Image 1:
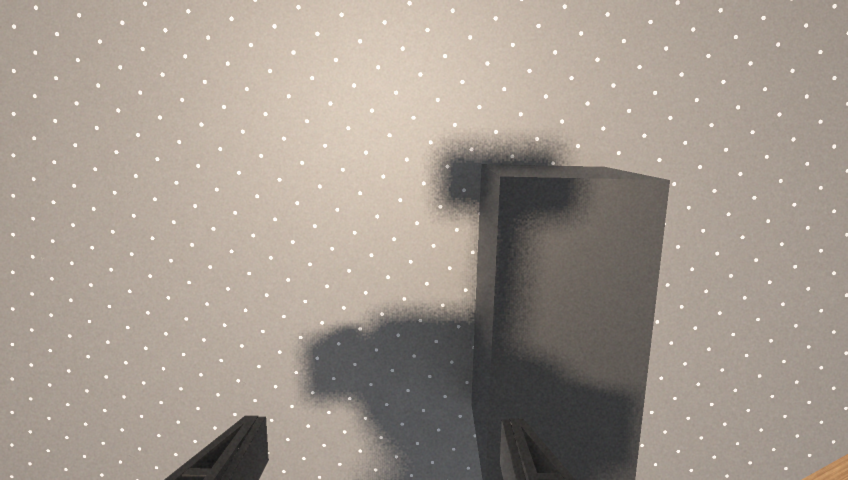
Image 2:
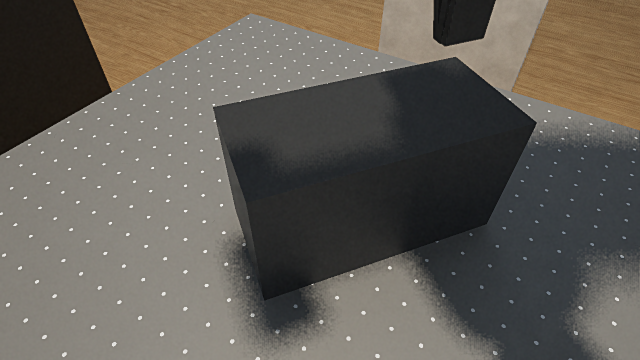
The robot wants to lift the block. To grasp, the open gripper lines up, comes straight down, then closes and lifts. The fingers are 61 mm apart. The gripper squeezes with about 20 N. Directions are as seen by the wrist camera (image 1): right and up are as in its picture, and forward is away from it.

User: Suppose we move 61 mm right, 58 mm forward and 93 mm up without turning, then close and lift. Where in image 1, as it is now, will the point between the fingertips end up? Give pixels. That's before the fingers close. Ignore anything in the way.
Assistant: (558, 131)

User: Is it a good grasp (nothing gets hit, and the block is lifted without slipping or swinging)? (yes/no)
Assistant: no
